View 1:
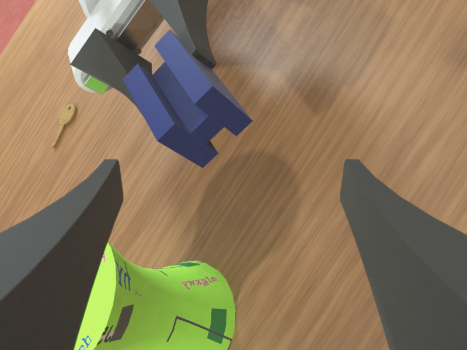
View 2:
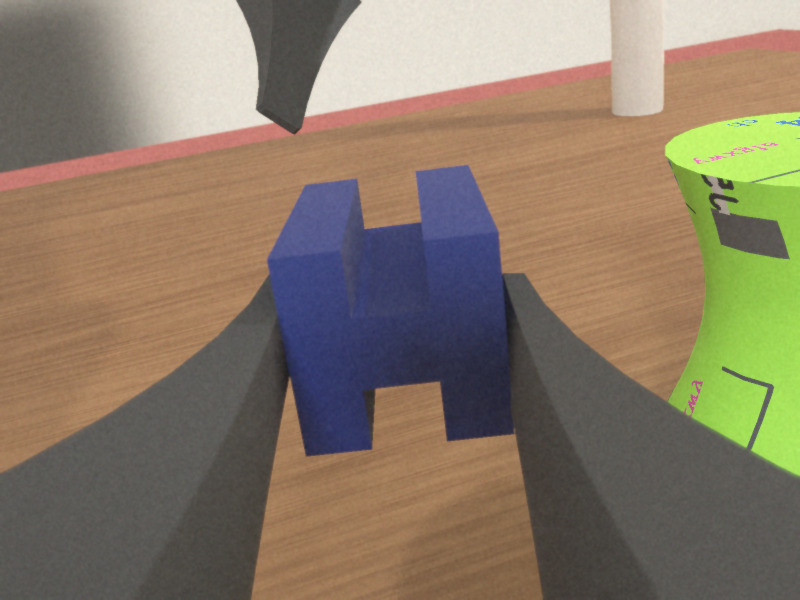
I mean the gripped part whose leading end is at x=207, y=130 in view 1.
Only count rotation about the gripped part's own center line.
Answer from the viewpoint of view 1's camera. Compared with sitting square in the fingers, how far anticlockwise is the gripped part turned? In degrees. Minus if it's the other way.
-7

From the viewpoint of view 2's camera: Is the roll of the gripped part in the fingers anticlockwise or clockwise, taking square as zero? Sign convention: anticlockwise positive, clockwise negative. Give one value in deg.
7

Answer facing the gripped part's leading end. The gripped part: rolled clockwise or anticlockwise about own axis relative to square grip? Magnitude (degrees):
Clockwise, 7°

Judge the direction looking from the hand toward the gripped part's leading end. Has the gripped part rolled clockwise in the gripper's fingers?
No
